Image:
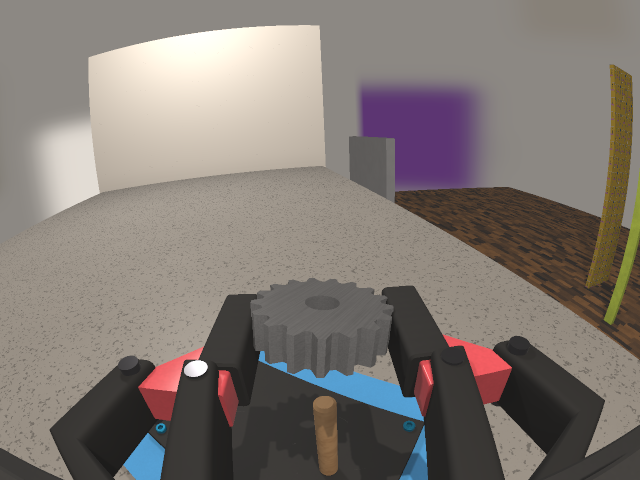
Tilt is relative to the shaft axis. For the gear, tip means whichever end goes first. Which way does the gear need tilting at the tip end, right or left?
Right
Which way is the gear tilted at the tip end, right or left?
Left
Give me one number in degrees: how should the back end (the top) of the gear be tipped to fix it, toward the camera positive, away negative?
+6.3°
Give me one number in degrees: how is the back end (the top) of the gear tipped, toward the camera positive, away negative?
-6.3°
